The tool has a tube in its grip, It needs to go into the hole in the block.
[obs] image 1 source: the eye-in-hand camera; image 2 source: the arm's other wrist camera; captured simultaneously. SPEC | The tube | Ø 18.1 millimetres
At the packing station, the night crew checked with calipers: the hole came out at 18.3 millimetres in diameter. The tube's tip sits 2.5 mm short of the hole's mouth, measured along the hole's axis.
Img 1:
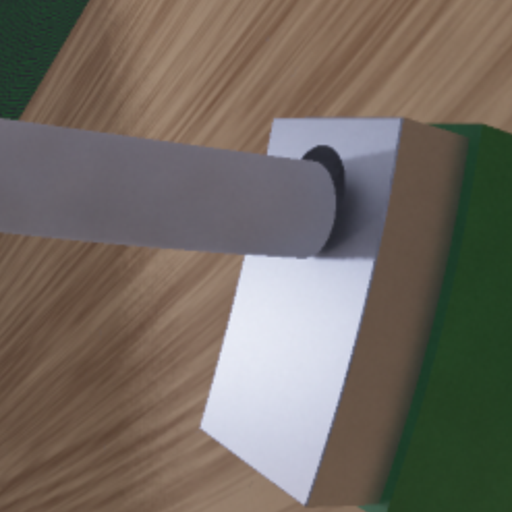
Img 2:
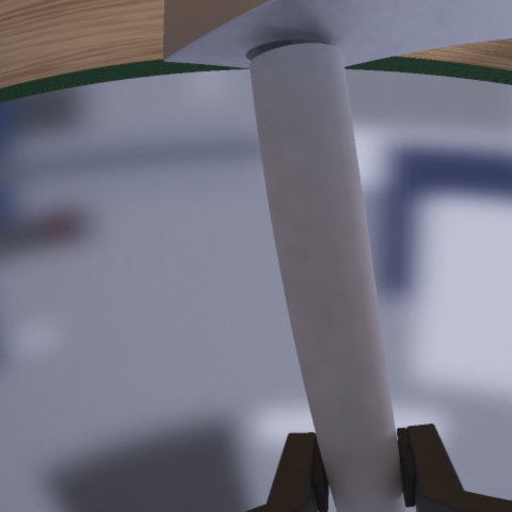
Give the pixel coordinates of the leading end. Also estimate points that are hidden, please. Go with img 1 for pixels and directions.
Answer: [306, 209]
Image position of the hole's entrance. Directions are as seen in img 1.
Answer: [314, 192]
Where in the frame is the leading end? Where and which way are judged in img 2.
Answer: [296, 59]
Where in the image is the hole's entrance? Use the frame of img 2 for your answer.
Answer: [290, 53]
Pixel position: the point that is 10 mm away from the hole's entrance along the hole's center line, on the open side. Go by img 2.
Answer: [292, 99]
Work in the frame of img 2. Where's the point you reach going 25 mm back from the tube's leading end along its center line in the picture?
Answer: [313, 184]
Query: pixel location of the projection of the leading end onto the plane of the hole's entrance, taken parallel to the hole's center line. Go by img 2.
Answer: [295, 47]
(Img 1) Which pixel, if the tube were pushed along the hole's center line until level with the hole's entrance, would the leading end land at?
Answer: [317, 212]
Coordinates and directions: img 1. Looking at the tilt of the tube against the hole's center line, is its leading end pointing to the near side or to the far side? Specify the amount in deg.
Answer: 1.2 degrees to the near side
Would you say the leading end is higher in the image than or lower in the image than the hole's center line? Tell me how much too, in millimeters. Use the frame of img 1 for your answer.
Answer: 3.5 mm lower
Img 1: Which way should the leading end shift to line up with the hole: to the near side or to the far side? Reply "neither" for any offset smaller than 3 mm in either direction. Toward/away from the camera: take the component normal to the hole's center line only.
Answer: neither
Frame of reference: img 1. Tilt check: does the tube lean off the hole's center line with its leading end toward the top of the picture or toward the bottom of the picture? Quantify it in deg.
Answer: 5.0 degrees up
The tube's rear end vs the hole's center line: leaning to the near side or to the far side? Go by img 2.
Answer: Near side
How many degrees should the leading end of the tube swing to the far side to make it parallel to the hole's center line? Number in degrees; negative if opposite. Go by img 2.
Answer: -2.6
